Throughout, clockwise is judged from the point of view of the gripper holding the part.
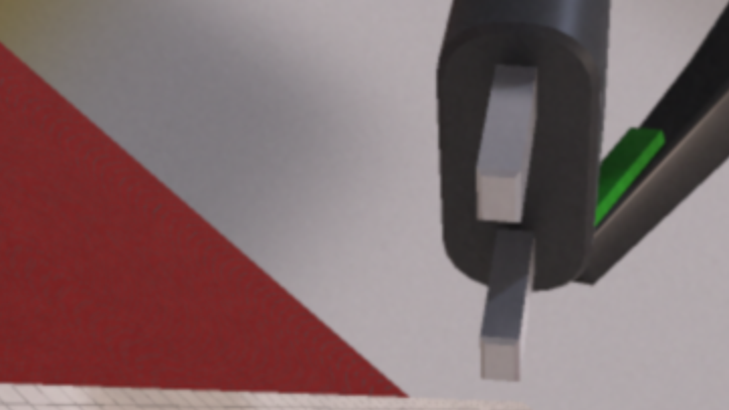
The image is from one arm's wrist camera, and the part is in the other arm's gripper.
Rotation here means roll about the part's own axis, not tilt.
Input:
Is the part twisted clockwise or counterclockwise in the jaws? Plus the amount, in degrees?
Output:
17° counterclockwise
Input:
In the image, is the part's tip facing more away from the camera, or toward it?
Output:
Toward
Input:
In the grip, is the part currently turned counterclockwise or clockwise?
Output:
Counterclockwise
